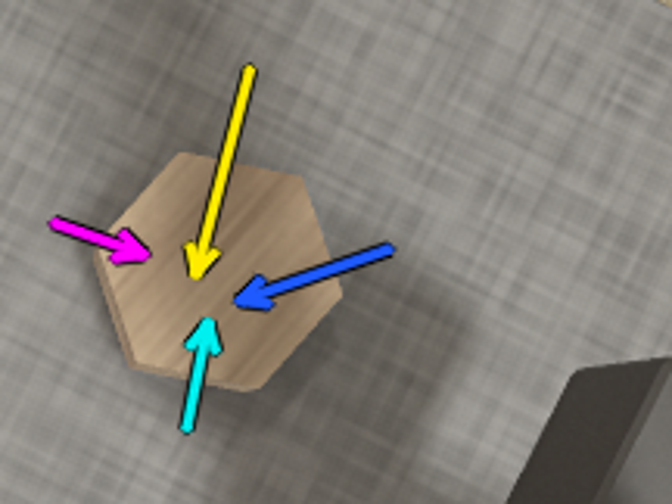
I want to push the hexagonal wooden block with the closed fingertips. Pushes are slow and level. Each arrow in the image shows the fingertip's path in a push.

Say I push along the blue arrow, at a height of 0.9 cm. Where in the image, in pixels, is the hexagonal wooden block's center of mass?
(212, 275)

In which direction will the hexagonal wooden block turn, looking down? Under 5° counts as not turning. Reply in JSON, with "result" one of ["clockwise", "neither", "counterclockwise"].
{"result": "clockwise"}
